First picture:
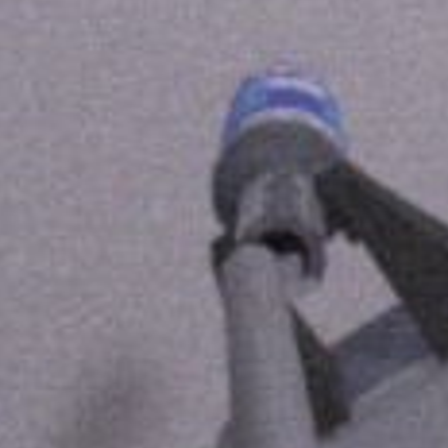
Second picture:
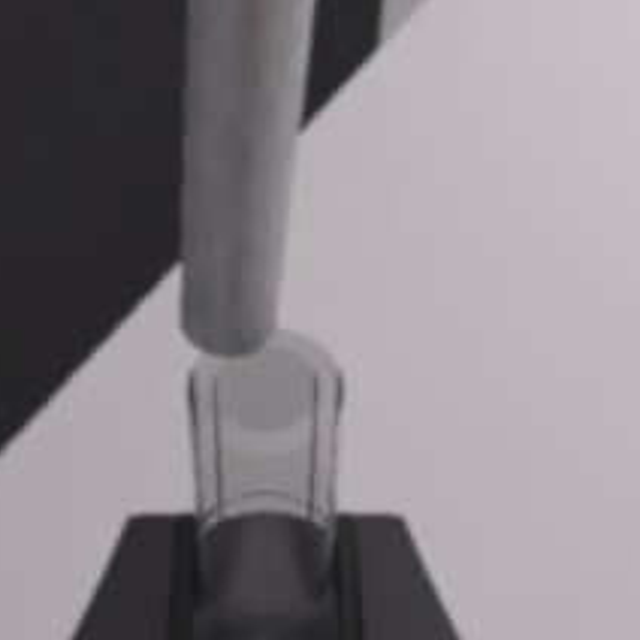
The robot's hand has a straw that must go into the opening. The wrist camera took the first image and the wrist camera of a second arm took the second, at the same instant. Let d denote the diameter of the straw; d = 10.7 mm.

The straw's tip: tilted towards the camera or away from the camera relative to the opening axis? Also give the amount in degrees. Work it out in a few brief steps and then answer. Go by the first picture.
If it were straight, the straw would be seen about 20° from end-on
It's seen about 20° from end-on
Its rear end leans 20 - 20 = 0°
=> 0°
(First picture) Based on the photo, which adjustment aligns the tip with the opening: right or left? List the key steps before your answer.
Tip at (251, 273), opening at (279, 260)
Gap along the axis ≈ 7.6 mm
Pushed straight in, it lands at (252, 259)
Its miss has a component of 27.0 px left
Scale that way ≈ 5.33 px/mm
Offset = 27.0 / 5.33 = 5.1 mm
=> right
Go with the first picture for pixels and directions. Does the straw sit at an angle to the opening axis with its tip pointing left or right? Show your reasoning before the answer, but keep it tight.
Tip at (251, 273)
50 mm back along its center line: (268, 400)
If it were straight, that would be at (237, 404)
The difference has a component of 30.2 px right
At about 7.35 px/mm, that's 30.2 / 7.35 = 4.1 mm
Its rear end leans asin(4.1 / 50) = 5° that way, so its tip points left
=> left
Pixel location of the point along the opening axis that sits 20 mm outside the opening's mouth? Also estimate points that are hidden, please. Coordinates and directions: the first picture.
(278, 300)
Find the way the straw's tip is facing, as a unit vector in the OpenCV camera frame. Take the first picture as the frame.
[-0.09, -0.09, 0.99]
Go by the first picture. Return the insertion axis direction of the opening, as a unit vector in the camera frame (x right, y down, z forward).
[0.00, -0.10, 0.99]
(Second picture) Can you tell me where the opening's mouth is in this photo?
(265, 386)
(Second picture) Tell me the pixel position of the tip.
(228, 318)
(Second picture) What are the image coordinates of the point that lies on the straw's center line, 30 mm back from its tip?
(244, 94)
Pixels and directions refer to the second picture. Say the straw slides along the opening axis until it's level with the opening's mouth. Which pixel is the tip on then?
(229, 365)
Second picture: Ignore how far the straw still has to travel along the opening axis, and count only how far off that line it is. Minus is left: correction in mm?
4.1 mm
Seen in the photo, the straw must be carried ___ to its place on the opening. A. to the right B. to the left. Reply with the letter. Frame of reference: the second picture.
A
